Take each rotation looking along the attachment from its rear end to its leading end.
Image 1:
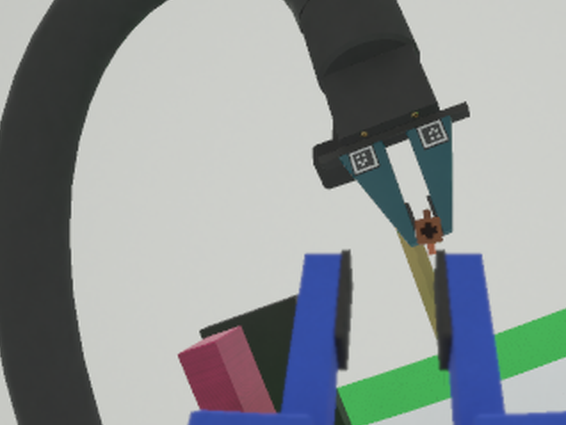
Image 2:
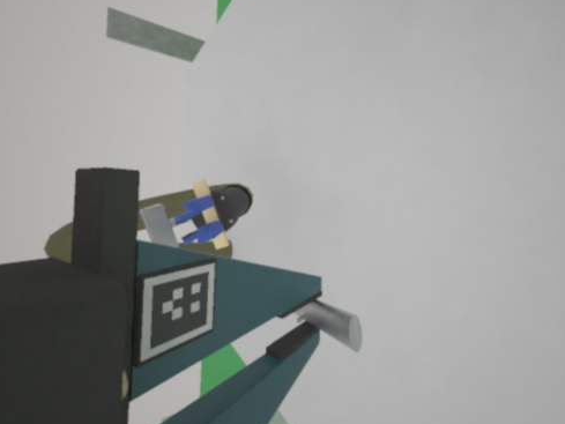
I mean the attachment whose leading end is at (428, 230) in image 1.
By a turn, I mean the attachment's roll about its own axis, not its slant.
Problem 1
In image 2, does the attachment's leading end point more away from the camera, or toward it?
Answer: away
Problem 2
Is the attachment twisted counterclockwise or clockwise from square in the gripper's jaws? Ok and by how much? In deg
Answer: counterclockwise, 12.7°
